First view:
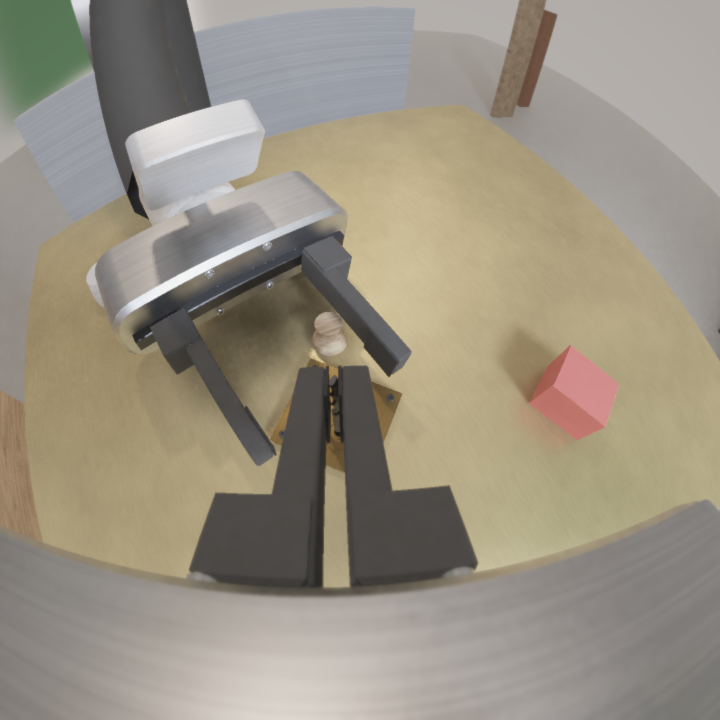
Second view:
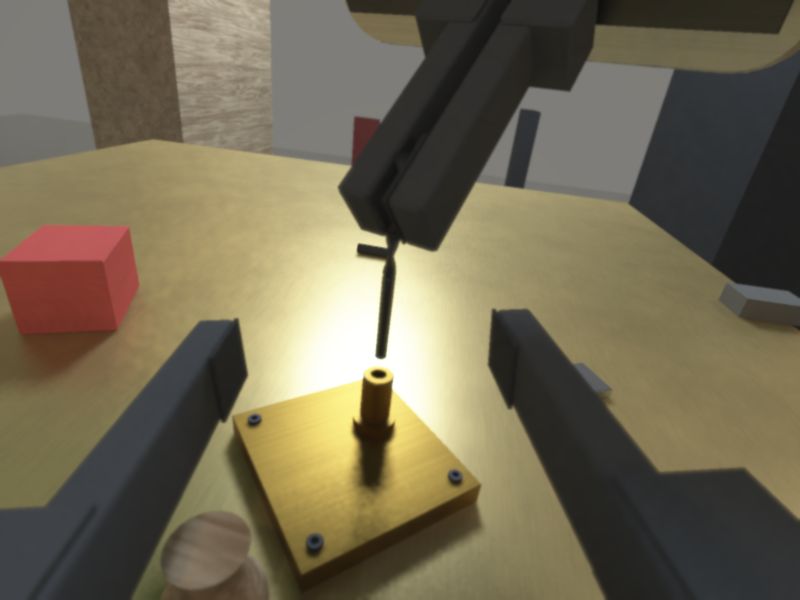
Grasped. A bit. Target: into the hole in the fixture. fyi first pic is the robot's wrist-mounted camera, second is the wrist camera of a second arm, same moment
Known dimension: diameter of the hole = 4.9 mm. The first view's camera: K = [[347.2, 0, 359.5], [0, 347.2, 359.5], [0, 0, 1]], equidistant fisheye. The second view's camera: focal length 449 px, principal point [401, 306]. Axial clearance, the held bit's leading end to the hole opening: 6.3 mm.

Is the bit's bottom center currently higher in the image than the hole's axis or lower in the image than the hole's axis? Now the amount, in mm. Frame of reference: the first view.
0 mm
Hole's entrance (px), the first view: [339, 431]
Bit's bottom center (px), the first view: [338, 428]
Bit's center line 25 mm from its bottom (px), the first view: [336, 412]
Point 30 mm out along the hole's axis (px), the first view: [337, 413]
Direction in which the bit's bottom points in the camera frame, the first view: [-0.03, 0.44, 0.90]
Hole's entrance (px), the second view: [378, 373]
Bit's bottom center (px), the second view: [380, 357]
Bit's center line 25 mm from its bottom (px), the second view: [388, 281]
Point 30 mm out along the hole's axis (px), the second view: [387, 285]
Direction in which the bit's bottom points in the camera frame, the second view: [-0.11, 0.88, 0.46]
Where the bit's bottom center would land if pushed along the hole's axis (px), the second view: [378, 374]
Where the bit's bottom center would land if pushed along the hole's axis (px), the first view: [338, 431]
